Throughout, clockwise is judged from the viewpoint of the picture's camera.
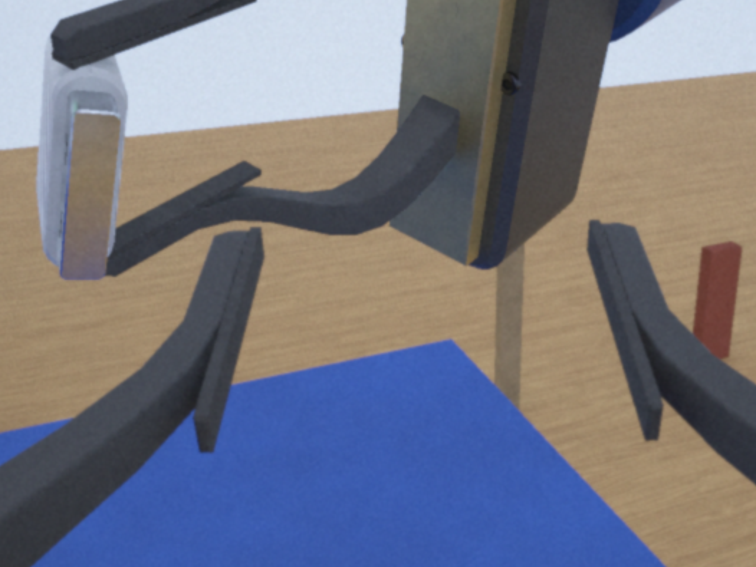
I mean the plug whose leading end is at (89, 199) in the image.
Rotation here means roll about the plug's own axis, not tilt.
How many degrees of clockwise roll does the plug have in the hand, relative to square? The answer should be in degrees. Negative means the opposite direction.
+12
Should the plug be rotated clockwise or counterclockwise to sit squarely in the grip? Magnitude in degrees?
Counterclockwise, 12°
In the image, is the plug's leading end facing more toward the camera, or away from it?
Toward
